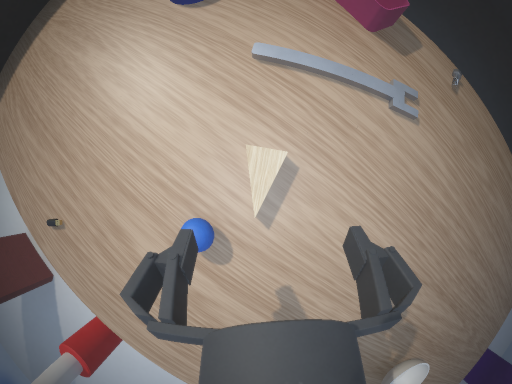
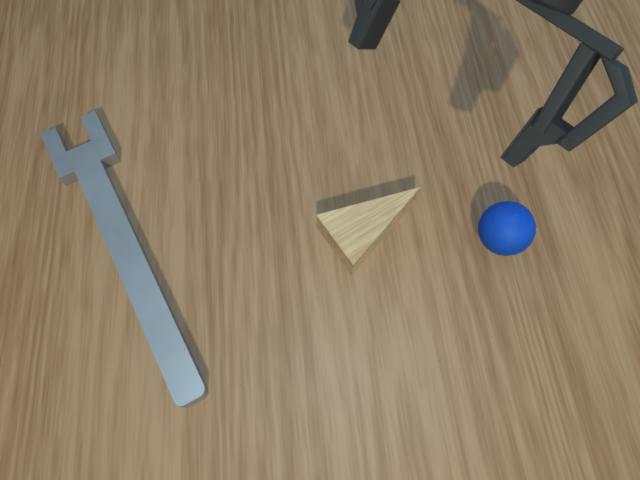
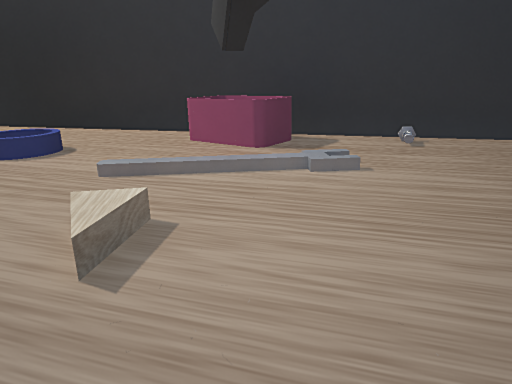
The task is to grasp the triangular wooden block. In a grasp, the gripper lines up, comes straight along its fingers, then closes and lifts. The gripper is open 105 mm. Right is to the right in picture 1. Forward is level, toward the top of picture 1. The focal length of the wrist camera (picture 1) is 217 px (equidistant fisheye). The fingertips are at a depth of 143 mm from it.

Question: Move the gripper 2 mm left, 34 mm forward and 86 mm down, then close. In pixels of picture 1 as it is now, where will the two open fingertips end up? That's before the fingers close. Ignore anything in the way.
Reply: [215, 190] and [313, 189]

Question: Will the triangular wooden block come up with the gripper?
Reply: Yes
